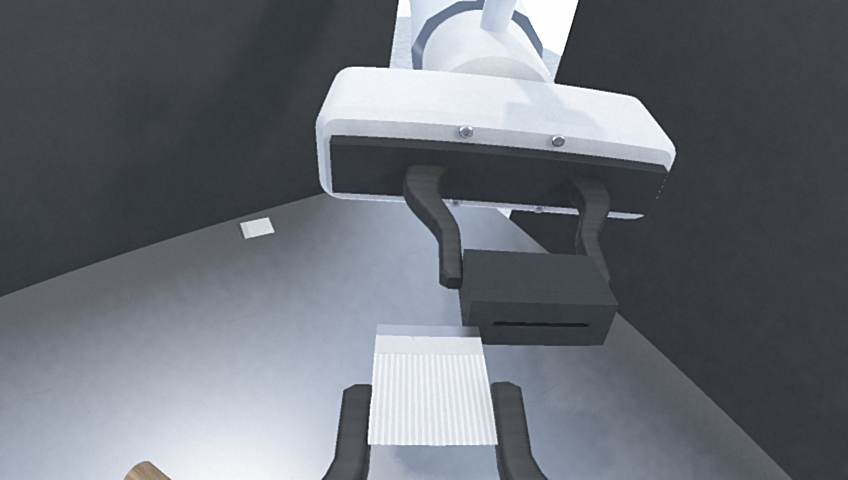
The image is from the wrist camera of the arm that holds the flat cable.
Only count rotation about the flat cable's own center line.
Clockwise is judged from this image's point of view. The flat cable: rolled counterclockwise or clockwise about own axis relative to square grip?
Clockwise
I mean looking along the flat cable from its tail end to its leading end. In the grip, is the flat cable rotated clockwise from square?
Yes
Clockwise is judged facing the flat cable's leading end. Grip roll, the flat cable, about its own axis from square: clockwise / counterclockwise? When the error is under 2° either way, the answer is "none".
Counterclockwise
